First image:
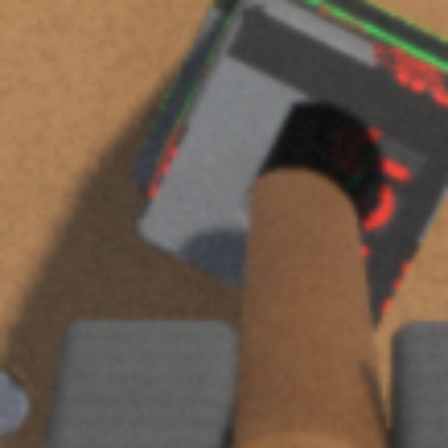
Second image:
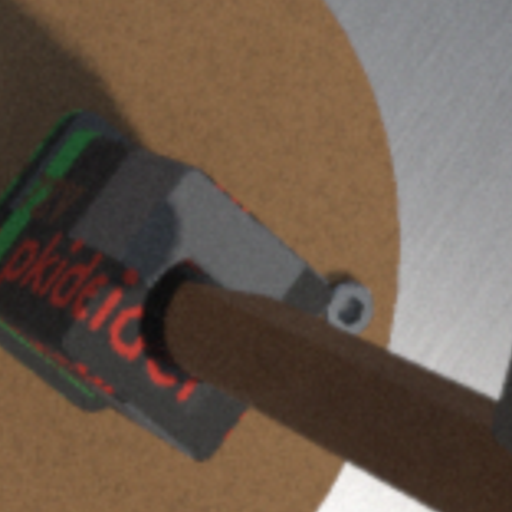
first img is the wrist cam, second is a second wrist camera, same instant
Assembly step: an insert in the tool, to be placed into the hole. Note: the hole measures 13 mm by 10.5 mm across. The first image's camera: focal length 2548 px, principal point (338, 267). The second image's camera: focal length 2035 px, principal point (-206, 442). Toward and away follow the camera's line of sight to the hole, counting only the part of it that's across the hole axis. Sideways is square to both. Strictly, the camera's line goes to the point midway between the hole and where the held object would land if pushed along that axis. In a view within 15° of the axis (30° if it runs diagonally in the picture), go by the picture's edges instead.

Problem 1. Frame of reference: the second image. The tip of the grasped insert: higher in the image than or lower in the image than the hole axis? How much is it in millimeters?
Higher, 0.6 mm

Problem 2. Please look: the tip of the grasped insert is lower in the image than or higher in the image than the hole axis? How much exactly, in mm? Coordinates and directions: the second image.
Higher, 0.6 mm

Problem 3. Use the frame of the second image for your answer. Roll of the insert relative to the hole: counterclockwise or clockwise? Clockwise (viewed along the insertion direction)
Counterclockwise

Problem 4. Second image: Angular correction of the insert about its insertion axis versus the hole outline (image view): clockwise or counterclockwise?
clockwise

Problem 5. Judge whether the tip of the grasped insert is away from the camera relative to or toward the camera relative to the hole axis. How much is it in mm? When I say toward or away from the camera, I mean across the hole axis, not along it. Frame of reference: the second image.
Toward, 3.6 mm

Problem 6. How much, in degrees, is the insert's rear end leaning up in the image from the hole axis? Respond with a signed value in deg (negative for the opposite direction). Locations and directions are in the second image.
-1
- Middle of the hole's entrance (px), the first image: (308, 177)
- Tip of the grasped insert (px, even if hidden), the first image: (290, 235)
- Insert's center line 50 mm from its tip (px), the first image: (292, 395)
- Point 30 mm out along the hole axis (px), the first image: (308, 248)
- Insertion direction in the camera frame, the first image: [-0.01, -0.21, 0.98]
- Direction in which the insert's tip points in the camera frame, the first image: [-0.02, -0.22, 0.98]
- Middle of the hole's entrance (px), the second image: (199, 318)
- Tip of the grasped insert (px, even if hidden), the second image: (216, 319)
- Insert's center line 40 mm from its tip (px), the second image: (451, 437)
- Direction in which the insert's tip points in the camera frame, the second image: [-0.27, -0.29, 0.92]
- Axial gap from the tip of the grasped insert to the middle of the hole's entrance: 9.0 mm
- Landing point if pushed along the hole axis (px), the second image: (174, 299)
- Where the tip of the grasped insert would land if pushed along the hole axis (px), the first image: (291, 215)

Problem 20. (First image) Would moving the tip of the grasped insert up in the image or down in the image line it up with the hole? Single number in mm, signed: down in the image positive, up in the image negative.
-3.3

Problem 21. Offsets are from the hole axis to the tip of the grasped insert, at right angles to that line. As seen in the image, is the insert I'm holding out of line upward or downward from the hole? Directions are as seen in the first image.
downward
